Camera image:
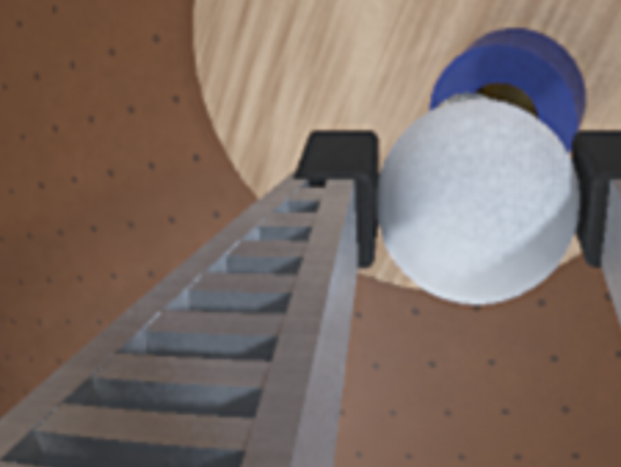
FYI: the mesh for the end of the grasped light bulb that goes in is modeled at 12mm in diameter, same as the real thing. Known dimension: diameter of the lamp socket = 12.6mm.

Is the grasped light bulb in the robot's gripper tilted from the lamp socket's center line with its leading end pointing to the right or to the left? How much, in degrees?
18° left
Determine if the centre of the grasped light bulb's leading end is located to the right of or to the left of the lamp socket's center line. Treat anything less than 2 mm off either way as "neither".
left
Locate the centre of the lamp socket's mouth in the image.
[501, 118]
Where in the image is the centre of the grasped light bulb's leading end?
[467, 125]
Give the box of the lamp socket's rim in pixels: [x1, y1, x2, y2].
[464, 82, 538, 154]
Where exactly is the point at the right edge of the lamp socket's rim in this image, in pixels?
[538, 123]
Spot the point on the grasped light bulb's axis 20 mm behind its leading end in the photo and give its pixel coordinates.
[474, 177]
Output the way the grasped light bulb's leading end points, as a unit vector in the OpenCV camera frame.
[0.00, -0.39, 0.92]
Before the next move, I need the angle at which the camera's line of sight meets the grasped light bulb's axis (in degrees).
21
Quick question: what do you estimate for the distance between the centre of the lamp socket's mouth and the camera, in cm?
12.9 cm
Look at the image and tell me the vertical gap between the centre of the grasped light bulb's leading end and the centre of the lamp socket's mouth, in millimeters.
5
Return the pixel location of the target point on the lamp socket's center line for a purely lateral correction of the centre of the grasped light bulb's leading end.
[494, 127]
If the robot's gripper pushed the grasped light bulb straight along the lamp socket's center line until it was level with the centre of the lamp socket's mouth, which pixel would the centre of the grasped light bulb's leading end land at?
[474, 116]
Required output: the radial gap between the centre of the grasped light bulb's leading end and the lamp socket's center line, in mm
5
